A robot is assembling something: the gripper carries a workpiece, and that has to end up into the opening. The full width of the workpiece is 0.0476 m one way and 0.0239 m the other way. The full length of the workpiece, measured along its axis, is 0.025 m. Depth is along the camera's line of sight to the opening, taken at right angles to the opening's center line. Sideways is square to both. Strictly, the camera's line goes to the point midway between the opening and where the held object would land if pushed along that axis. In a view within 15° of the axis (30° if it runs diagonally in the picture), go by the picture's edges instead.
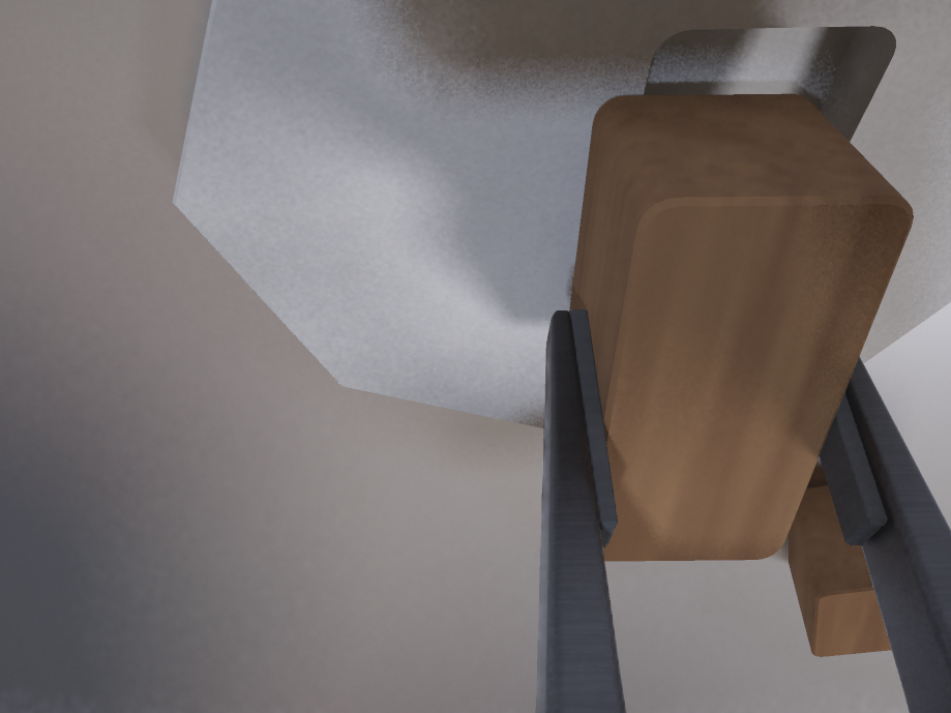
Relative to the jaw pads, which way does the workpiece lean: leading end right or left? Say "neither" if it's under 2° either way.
neither
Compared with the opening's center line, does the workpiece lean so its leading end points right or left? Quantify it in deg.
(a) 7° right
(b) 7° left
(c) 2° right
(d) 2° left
b
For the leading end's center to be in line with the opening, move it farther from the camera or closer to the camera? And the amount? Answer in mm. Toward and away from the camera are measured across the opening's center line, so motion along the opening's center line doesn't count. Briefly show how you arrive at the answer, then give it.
Leading end at [667, 283], opening at [716, 207]
Gap along the axis ≈ 7.0 mm
Pushed straight in, it lands at [658, 242]
Its miss has a component of 17.7 px farther from the camera
Scale that way ≈ 5.37 px/mm
Offset = 17.7 / 5.37 = 3.3 mm
So: 3.3 mm closer
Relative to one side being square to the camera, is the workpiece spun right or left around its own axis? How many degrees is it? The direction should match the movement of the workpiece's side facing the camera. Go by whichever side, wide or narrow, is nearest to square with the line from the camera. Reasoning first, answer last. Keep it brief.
Across its leading end, its midline runs from [576, 284] to [758, 282]
Square to the camera, that would run from [582, 320] to [758, 244]
So it's rolled about 28° right
So: 28° right
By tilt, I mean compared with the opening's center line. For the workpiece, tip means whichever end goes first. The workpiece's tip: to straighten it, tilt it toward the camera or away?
Toward, by 16°.
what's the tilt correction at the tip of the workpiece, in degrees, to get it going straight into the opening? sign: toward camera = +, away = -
+16°
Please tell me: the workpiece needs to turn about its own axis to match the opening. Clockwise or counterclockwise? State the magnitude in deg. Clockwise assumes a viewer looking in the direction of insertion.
1° counterclockwise
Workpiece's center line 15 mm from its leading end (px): [698, 356]
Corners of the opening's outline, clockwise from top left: [658, 30], [908, 25], [756, 327], [587, 330]
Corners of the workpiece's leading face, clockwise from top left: [599, 99], [812, 96], [718, 422], [558, 424]
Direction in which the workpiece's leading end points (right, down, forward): [-0.01, -0.64, 0.77]
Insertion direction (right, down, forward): [0.00, -0.84, 0.55]
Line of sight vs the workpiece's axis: 36°
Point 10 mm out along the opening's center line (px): [733, 268]
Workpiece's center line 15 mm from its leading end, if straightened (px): [689, 383]
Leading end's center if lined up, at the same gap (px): [728, 249]
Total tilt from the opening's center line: 17°
